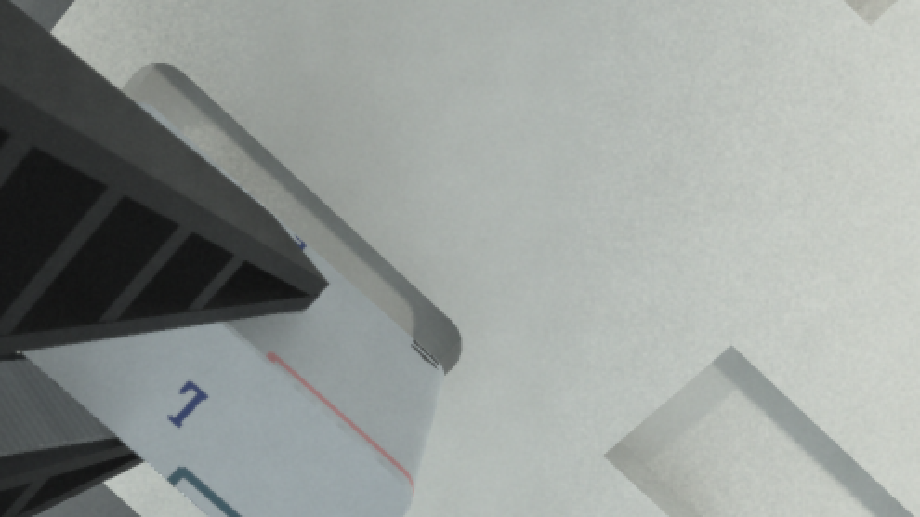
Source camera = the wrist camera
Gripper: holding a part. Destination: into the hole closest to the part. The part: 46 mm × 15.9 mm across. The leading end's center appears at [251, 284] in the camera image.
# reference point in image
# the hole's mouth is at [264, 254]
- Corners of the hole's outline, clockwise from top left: [156, 47], [477, 344], [366, 449], [56, 166]
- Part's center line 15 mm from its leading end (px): [215, 330]
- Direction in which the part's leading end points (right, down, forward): [0.20, -0.30, 0.93]
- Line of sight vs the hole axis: 21 degrees
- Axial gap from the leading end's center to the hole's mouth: 6 mm
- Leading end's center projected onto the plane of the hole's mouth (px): [264, 267]
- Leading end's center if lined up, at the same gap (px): [251, 270]
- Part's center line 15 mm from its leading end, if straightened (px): [215, 330]
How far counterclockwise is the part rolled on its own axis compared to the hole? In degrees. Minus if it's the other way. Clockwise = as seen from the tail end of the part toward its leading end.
1
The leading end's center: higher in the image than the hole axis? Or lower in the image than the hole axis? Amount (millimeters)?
2 mm lower
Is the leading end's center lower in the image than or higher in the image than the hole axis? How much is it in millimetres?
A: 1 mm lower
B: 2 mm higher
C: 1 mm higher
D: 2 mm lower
D
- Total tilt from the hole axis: 0 degrees
